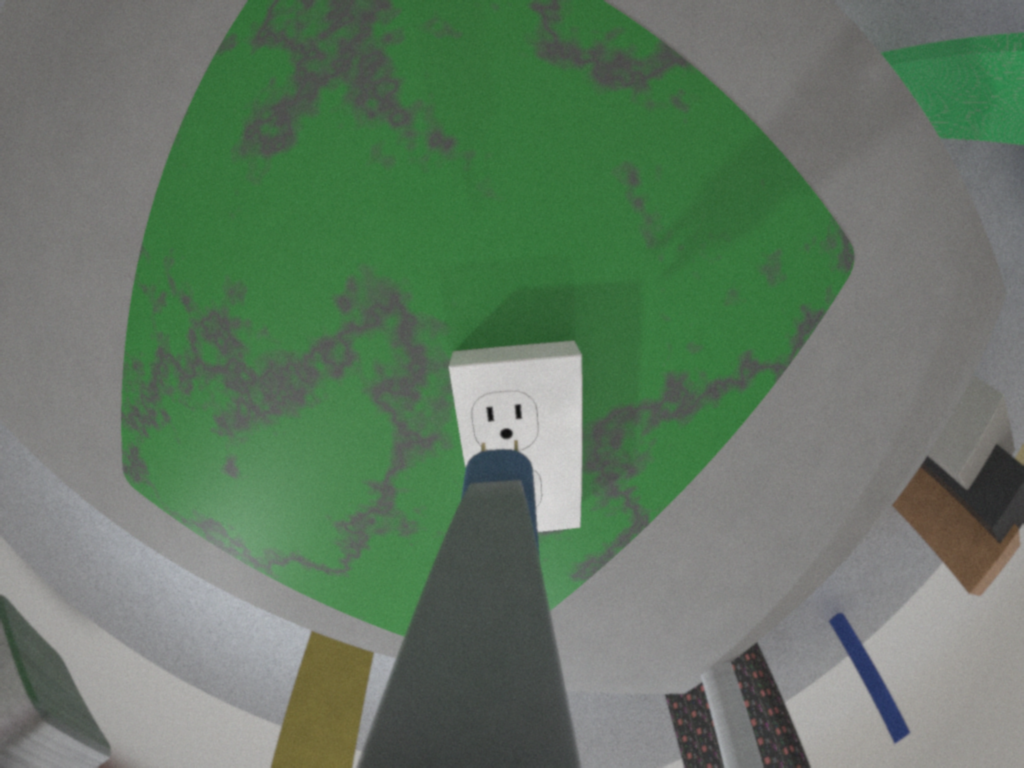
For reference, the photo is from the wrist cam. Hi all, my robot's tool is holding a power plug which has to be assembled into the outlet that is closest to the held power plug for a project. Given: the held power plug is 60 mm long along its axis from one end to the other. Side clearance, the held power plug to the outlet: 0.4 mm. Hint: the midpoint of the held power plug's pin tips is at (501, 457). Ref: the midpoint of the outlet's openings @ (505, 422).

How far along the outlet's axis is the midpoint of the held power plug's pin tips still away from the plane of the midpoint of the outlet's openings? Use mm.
26.0 mm
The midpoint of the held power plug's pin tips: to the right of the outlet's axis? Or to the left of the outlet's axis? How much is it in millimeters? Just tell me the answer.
Left, 1.8 mm
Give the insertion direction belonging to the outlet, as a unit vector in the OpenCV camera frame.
[-0.03, -0.42, 0.91]
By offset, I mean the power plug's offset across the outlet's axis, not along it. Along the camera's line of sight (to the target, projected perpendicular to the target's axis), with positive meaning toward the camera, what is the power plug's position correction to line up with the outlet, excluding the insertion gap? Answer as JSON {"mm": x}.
{"mm": 1.1}
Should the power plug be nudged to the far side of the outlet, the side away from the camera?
No
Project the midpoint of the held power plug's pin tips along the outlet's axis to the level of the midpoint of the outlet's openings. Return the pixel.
(501, 424)
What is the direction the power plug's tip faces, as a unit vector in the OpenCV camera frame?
[0.00, -0.44, 0.90]
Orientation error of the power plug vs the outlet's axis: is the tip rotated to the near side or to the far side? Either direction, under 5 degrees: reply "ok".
ok
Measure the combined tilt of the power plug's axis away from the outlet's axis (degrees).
2 degrees
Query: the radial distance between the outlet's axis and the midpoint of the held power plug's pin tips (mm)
2.1 mm
